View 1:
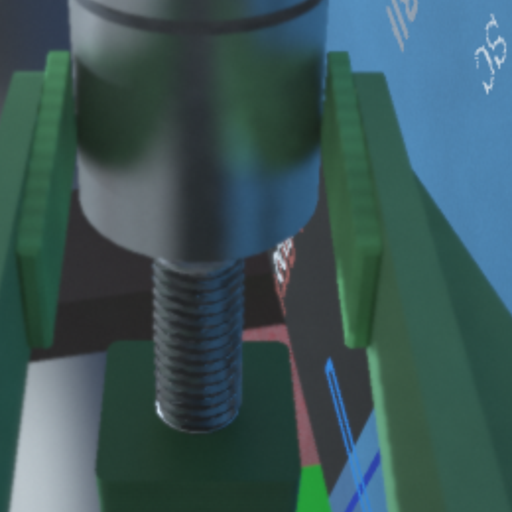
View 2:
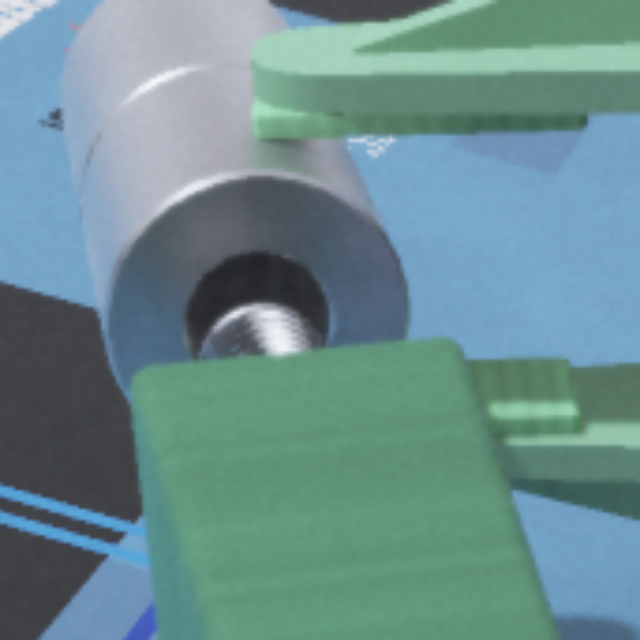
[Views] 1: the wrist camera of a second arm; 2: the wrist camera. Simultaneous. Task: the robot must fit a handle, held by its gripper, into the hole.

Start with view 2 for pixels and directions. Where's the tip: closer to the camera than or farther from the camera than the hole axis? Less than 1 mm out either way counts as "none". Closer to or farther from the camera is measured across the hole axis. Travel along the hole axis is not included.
none
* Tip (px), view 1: (198,242)
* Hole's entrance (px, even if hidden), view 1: (198,192)
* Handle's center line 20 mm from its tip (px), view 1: (198,386)
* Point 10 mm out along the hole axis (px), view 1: (198,270)
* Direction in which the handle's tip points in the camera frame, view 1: [0.00, -0.89, -0.45]
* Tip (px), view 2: (261,361)
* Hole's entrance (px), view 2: (259,324)
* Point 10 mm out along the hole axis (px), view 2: (276,379)
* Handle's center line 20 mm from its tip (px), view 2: (300,484)
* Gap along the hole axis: 7 mm
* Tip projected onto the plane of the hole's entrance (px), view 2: (250,325)
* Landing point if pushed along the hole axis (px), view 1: (198,188)
